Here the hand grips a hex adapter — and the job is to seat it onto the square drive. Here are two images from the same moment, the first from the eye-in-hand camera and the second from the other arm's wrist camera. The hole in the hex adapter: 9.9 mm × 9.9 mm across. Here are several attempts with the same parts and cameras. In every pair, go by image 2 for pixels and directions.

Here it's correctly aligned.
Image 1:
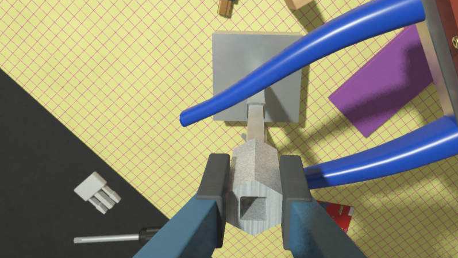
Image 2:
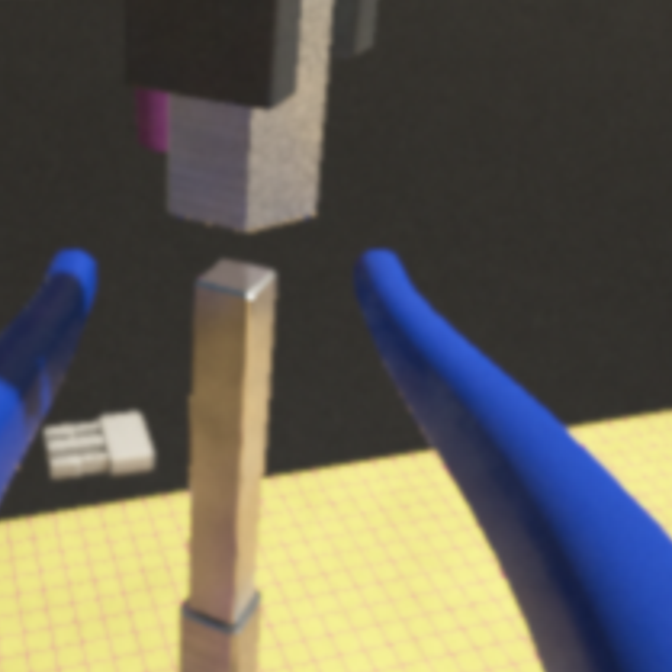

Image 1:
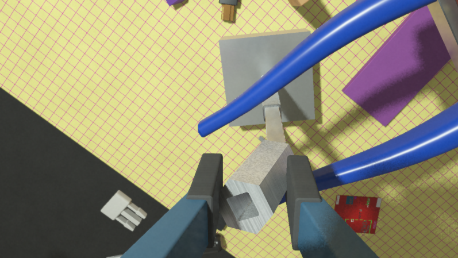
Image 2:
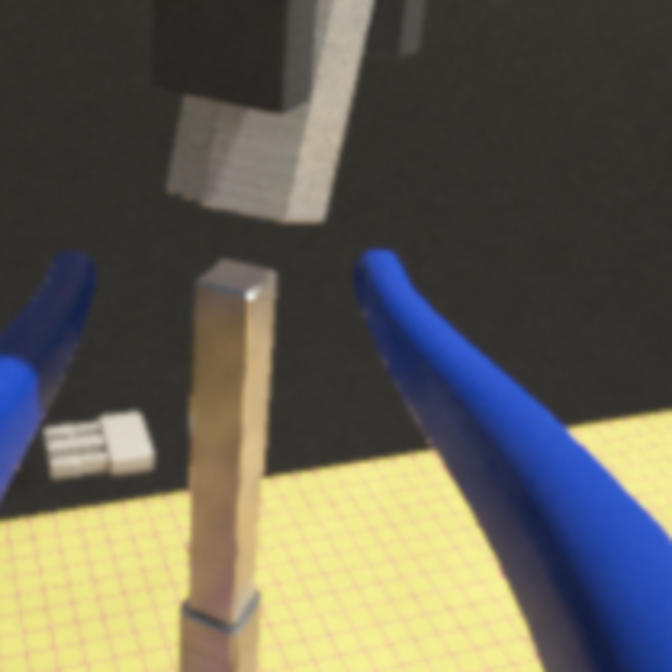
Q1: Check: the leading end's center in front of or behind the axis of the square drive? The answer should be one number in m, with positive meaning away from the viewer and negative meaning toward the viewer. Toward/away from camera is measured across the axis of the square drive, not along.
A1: 0.0012
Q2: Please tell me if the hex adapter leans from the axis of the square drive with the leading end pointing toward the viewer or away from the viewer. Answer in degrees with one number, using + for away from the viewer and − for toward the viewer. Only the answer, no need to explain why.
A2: -17
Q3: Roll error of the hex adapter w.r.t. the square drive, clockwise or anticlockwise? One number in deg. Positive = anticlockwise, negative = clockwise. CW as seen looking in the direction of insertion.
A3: 22
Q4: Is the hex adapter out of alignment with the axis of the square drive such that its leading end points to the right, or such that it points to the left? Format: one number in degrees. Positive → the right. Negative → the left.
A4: -9
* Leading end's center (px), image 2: [244, 205]
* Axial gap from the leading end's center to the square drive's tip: 0.0108 m

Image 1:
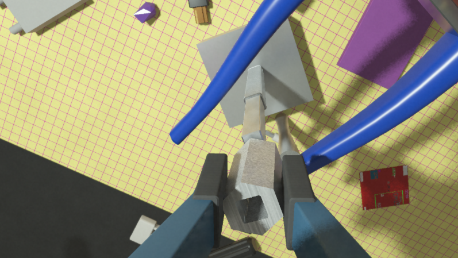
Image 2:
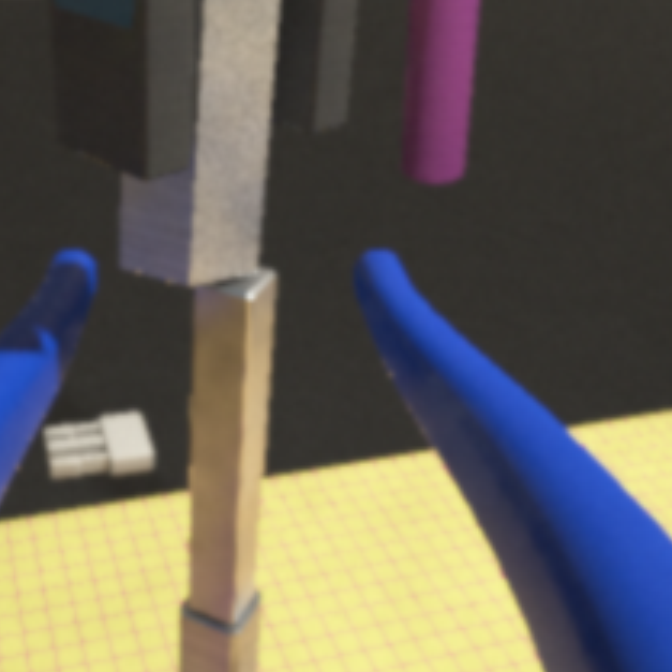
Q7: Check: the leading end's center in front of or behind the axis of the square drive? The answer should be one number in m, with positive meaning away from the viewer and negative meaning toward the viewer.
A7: 0.0043
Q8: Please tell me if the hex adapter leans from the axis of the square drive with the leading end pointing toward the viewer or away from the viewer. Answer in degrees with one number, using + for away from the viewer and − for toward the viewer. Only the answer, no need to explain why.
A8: -3
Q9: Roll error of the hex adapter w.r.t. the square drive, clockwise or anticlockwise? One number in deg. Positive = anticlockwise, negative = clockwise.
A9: 0
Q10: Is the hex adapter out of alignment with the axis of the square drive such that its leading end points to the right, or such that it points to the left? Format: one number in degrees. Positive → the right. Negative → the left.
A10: -2
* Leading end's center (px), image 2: [187, 256]
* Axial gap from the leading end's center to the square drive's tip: 0.0008 m
